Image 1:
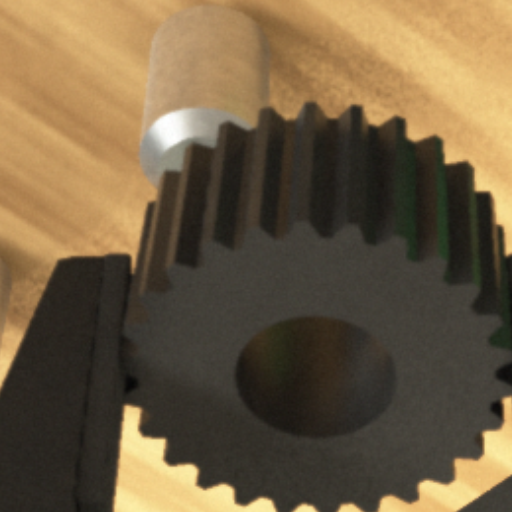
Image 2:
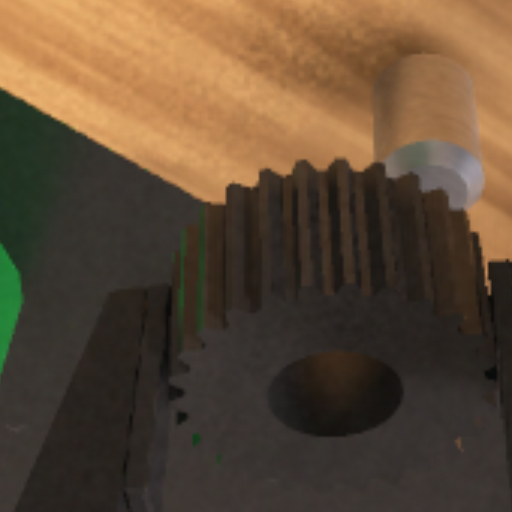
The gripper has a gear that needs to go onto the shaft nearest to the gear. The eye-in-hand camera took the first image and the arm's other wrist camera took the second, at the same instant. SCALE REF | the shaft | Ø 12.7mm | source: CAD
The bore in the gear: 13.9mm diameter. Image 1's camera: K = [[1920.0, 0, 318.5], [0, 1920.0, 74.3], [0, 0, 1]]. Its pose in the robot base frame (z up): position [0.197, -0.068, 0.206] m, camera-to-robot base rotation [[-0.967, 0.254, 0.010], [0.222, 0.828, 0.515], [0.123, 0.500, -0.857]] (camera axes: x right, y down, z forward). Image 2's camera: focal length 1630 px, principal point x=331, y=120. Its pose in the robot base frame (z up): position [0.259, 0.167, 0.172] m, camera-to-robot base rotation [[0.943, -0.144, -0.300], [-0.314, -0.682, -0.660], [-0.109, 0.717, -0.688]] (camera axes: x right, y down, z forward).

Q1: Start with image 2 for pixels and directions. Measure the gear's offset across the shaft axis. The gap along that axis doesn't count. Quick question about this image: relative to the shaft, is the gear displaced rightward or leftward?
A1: It's displaced leftward.
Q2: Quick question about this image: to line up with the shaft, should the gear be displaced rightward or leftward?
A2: It should be displaced rightward.
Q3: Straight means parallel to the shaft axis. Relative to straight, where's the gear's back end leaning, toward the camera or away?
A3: It's leaning away from the camera.
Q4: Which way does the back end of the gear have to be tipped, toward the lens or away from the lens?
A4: Toward the lens
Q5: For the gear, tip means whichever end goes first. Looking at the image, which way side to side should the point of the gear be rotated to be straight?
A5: Right
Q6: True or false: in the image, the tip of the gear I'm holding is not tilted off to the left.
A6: False
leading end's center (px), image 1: x=322, y=252
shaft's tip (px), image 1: x=202, y=170
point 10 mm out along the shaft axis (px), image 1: x=197, y=240
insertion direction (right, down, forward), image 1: [0.00, -0.61, 0.79]
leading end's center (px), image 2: x=327, y=269
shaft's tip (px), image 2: x=430, y=194
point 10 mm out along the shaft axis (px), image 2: x=434, y=253
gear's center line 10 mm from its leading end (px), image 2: x=332, y=340
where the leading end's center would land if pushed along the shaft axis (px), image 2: x=328, y=200
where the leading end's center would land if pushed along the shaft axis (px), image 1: x=322, y=171
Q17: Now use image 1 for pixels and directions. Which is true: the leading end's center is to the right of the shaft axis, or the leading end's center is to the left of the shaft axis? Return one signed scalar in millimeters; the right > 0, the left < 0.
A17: 11.8
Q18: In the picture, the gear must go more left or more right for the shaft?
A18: More left
